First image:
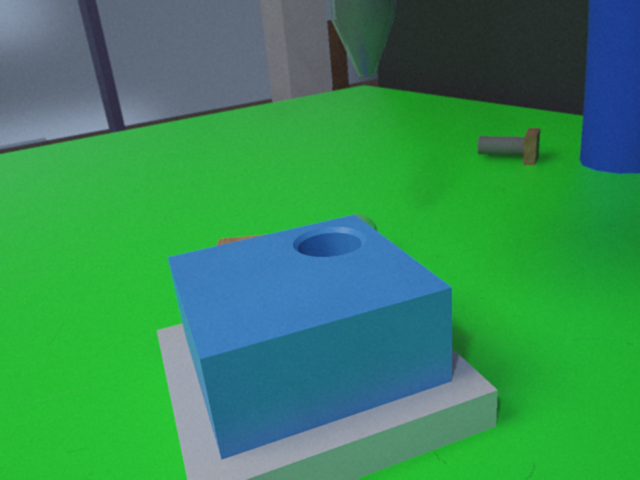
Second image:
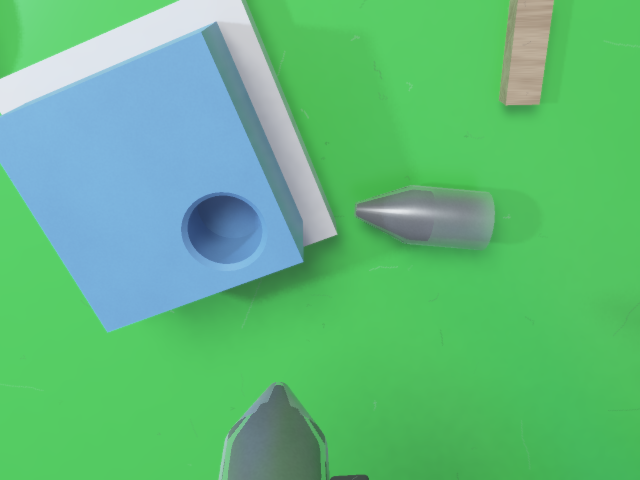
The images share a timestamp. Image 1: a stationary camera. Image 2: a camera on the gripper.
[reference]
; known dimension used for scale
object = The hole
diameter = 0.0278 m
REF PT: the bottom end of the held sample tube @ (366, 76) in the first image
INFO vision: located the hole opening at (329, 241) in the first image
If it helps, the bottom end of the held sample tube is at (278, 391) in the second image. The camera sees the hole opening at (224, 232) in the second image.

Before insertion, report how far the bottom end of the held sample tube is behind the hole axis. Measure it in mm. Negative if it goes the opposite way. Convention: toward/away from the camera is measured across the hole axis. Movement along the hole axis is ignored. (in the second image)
17.4
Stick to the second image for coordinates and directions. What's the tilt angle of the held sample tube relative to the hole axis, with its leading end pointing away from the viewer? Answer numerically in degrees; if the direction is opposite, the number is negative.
0
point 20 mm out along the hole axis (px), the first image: (325, 197)
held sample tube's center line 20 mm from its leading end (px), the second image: (276, 440)
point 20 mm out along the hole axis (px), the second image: (217, 256)
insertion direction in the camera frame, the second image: [-0.02, -0.42, 0.91]
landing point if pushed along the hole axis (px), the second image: (284, 283)
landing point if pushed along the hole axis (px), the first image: (375, 218)
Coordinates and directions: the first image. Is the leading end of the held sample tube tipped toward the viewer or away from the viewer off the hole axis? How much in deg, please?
0 degrees
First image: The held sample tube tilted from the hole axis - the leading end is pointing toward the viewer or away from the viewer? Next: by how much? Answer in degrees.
0 degrees
